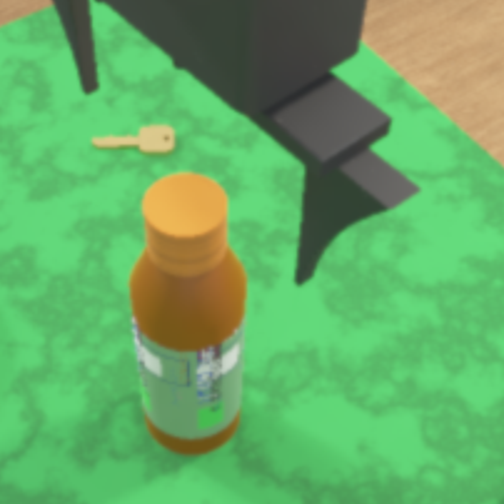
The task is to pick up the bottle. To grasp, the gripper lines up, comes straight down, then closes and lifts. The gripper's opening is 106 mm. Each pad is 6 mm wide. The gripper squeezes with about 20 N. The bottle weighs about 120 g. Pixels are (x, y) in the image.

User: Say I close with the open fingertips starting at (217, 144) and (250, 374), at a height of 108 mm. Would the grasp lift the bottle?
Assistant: No.
